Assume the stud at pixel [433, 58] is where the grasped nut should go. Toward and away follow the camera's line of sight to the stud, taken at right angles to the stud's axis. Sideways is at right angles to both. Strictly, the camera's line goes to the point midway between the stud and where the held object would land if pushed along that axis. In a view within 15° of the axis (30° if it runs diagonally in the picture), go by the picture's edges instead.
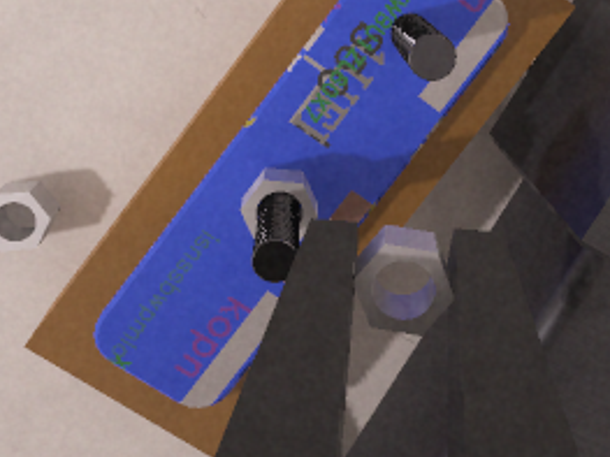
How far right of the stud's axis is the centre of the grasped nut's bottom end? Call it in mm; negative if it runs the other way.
-18
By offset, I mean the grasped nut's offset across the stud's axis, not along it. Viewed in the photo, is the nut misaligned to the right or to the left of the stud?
Left
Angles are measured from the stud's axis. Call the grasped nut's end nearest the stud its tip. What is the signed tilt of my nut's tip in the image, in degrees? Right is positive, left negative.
6°
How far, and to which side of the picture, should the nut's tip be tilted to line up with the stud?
6° to the left
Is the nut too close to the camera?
No.
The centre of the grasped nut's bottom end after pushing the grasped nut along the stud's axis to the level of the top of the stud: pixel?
(394, 237)
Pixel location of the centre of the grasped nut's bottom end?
(402, 267)
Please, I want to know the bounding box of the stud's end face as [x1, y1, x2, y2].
[409, 34, 456, 81]
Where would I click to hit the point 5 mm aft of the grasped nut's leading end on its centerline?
(403, 283)
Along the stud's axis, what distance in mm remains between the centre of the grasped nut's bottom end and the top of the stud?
10 mm
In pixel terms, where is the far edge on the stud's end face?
(442, 79)
